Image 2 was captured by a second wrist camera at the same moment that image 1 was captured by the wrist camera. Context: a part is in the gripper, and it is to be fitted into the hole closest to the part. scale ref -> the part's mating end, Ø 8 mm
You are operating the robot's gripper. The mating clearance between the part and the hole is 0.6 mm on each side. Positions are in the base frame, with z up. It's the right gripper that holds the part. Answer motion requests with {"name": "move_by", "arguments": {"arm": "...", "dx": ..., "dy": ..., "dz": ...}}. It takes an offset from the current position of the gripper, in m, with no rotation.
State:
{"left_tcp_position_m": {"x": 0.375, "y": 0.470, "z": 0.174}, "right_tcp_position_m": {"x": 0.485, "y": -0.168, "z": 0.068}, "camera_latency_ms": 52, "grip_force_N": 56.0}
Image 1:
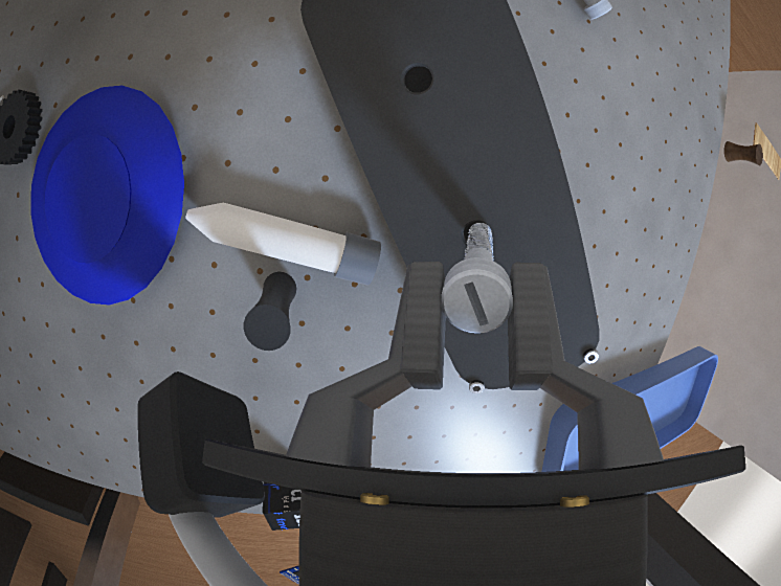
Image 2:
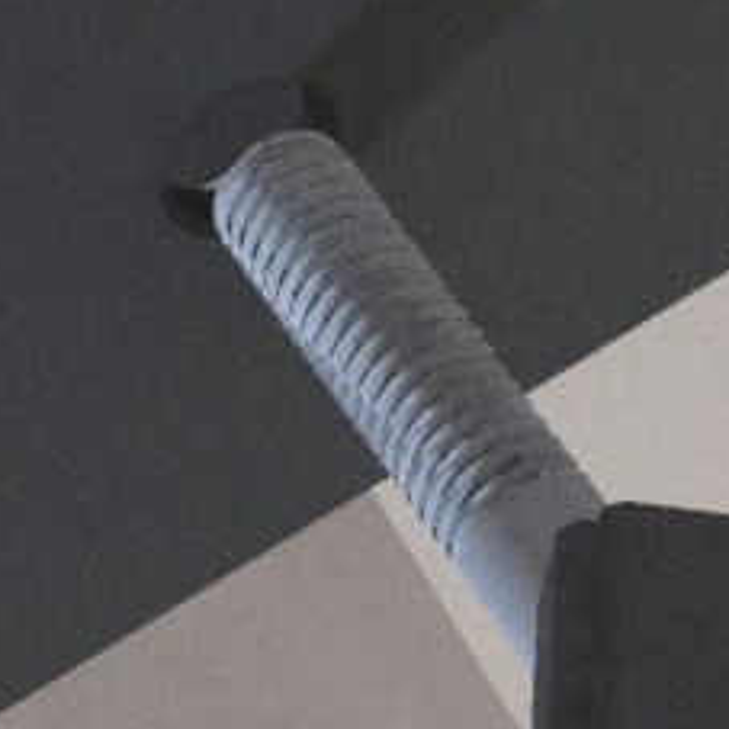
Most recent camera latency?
52 ms
